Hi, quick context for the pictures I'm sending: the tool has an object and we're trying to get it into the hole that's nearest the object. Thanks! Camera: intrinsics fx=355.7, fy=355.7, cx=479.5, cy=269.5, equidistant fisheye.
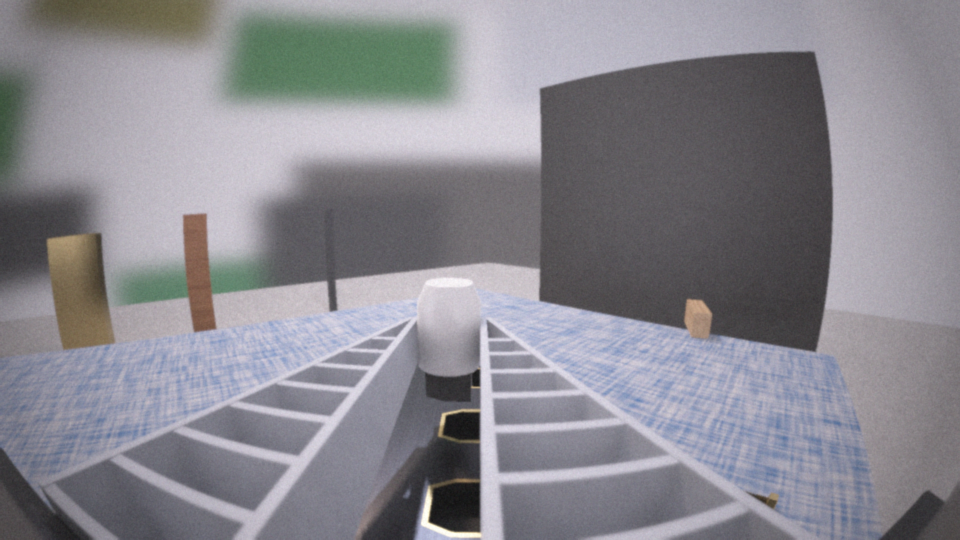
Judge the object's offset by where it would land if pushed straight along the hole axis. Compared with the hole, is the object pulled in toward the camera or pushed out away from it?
Pushed out

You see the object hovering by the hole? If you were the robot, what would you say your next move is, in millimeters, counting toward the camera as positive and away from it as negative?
+2.6 mm

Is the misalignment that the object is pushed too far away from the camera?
Yes

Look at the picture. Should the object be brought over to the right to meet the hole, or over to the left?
right

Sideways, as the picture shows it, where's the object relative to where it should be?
Too far left

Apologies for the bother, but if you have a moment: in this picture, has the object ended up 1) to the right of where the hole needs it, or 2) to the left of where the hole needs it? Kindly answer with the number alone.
2
